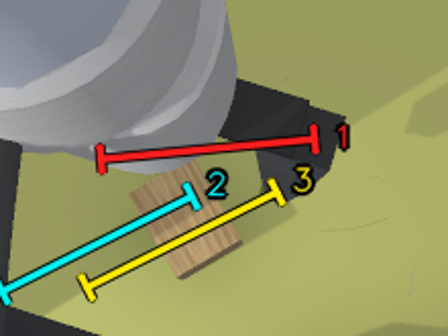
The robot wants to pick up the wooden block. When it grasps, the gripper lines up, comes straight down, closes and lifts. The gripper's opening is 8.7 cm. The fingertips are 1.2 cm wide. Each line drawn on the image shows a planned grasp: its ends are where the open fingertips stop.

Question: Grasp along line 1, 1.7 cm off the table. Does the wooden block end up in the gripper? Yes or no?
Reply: No
